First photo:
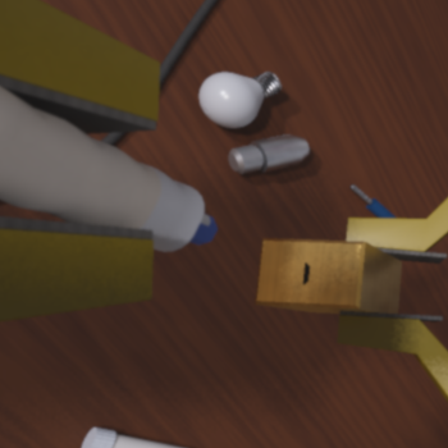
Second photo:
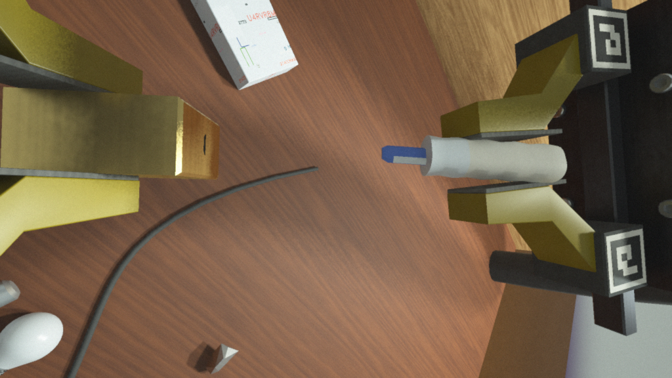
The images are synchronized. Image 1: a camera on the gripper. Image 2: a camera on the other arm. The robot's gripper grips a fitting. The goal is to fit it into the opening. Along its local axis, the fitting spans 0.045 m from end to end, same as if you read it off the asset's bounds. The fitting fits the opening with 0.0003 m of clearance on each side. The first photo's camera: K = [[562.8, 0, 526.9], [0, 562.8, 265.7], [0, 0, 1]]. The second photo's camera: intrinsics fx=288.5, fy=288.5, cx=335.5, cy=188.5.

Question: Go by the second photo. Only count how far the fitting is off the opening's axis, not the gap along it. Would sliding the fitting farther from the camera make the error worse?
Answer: No
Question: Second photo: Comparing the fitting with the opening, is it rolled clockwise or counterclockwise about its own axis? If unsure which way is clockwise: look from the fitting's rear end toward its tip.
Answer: Clockwise
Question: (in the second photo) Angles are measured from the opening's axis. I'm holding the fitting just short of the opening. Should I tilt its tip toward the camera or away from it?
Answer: Toward the camera.
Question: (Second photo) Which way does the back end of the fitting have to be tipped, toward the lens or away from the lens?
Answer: Away from the lens
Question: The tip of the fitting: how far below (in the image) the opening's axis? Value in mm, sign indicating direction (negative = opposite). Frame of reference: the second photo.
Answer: 0
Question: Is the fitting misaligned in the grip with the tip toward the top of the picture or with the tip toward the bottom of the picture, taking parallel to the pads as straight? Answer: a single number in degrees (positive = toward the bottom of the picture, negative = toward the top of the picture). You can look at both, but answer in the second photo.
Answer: -9
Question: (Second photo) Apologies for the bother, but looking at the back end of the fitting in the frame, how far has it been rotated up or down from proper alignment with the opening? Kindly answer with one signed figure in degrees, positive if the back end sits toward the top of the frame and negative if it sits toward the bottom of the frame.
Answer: -2°
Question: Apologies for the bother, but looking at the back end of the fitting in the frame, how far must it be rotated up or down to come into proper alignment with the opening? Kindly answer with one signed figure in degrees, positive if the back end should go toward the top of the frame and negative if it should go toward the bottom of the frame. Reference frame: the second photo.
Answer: +2°
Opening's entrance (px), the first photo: [306, 273]
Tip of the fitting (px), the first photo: [213, 234]
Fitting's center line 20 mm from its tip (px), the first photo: [126, 198]
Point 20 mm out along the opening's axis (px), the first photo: [264, 261]
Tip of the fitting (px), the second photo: [381, 152]
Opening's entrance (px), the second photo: [204, 144]
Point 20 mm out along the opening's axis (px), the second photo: [284, 147]
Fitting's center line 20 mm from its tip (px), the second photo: [459, 158]
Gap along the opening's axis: 45 mm
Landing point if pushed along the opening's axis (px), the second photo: [197, 145]
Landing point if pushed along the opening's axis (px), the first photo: [324, 270]
